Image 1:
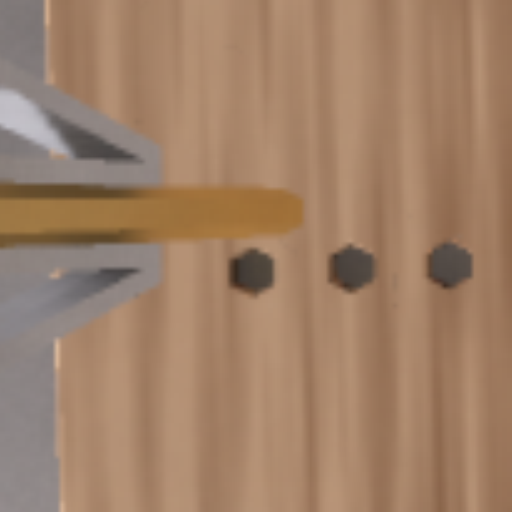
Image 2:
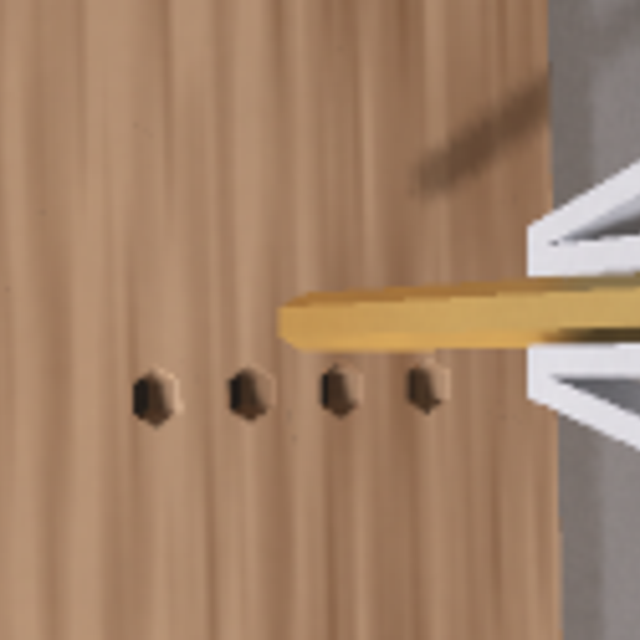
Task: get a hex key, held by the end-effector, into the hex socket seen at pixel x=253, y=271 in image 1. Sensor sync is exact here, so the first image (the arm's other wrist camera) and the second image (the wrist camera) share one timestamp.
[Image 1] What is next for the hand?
Tilt the hex key's back end 9 deg right, pivoting on its tip. Move the hex key 4.4 mm left and 5.4 mm down in the image. Then slide it straight in.
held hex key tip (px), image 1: (284, 211)
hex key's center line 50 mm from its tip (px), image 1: (28, 215)
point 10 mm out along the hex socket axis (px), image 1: (232, 275)
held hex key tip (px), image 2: (300, 322)
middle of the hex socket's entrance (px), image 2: (156, 397)
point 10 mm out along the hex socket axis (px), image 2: (231, 399)
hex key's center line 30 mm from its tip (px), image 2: (535, 313)
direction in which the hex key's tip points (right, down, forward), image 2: [-0.34, -0.01, 0.94]
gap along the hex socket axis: 12.1 mm
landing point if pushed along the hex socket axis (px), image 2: (206, 325)
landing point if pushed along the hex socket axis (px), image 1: (305, 211)
